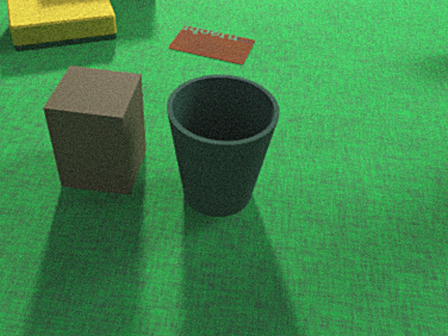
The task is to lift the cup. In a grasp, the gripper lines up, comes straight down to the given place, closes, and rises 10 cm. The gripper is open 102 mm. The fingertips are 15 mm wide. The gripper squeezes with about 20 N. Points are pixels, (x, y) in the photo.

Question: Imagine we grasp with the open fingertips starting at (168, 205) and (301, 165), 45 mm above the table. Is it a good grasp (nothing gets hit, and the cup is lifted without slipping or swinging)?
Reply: No
